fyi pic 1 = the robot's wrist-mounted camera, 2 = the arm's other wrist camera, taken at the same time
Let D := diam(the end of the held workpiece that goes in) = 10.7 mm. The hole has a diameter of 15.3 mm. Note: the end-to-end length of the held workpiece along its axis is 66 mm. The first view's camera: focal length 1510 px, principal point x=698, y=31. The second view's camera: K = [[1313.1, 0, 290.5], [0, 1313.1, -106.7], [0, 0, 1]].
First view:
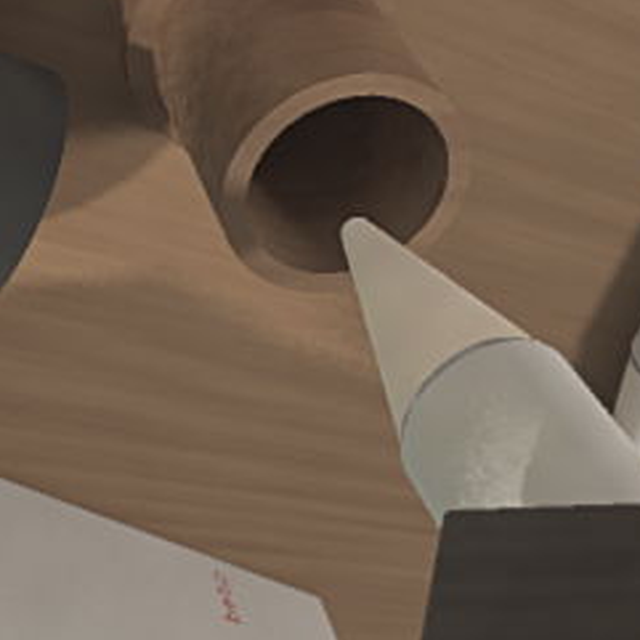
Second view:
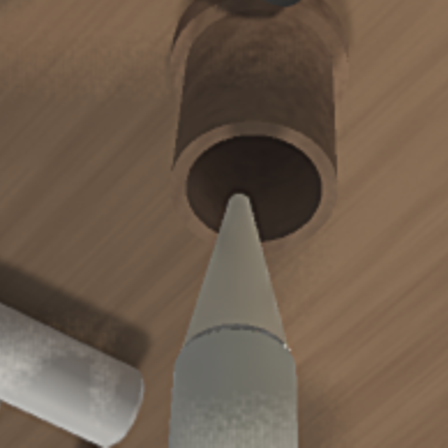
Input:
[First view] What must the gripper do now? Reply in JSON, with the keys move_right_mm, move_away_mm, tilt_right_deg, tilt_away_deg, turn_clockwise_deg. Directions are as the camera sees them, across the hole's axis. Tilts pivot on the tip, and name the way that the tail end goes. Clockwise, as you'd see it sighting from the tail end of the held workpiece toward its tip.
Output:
{"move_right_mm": 1.3, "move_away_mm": -1.3, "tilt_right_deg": -3, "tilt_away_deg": 0, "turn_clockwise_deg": 0}
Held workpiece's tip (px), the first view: x=355, y=230
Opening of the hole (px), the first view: x=351, y=186
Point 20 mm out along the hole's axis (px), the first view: x=448, y=350
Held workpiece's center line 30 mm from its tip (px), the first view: x=543, y=495
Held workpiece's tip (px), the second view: x=239, y=201
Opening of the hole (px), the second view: x=254, y=189
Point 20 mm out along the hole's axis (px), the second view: x=248, y=322
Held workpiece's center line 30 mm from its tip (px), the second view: x=233, y=436
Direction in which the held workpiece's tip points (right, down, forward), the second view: [-0.02, -0.50, 0.86]
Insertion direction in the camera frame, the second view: [0.00, -0.45, 0.89]
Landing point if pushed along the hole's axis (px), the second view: x=240, y=182
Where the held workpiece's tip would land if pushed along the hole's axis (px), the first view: x=341, y=207
